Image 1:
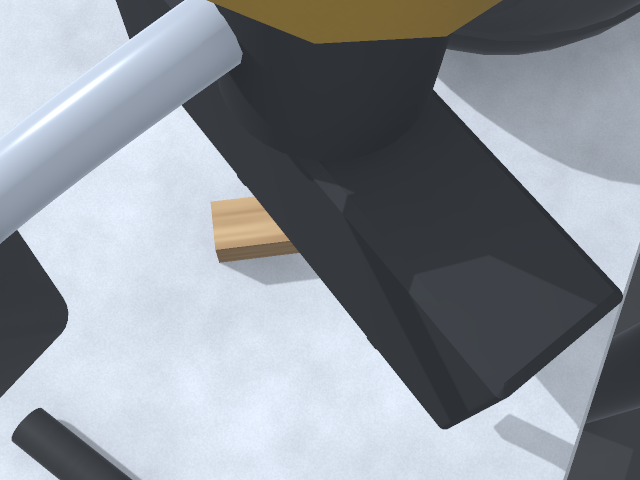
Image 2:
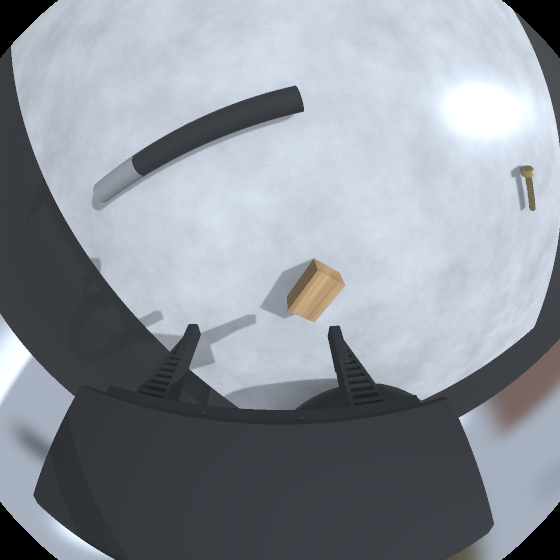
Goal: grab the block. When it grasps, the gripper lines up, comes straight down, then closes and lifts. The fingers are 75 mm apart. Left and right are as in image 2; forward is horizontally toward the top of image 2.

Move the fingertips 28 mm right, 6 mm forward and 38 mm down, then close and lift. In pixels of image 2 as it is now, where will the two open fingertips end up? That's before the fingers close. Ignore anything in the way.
(252, 287) and (358, 287)

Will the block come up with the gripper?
Yes.

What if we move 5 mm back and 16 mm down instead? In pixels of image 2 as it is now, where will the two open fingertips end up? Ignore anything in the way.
(208, 318) and (323, 319)

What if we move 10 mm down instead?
(204, 318) and (325, 320)

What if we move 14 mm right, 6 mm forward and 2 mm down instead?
(220, 320) and (352, 319)
